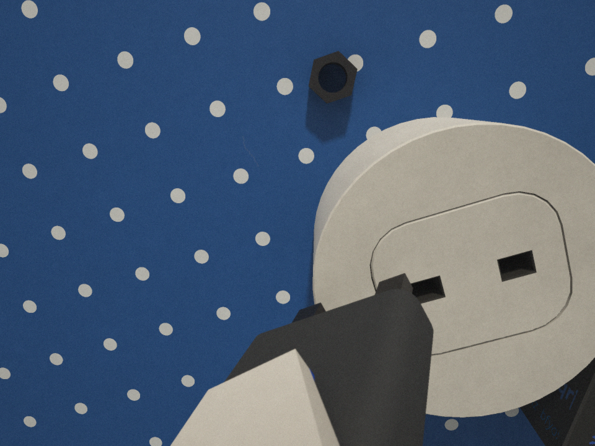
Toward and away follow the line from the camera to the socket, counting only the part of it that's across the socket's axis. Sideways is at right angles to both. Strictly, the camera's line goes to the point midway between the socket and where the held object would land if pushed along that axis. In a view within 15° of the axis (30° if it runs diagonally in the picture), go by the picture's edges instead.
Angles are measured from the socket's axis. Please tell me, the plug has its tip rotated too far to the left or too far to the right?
Too far to the right.
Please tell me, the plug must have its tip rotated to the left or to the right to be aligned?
To the left.
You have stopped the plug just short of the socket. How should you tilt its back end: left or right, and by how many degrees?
Right, 18°
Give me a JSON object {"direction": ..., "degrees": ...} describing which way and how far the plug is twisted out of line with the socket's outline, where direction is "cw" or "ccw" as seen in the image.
{"direction": "ccw", "degrees": 12}
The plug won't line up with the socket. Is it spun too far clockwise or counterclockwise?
It's spun 12° too far counterclockwise.
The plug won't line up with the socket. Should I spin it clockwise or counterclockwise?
Spin it 12° clockwise.
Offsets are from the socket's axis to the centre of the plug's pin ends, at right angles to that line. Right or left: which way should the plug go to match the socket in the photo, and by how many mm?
Right, 26.7 mm
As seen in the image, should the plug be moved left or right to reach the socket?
Right
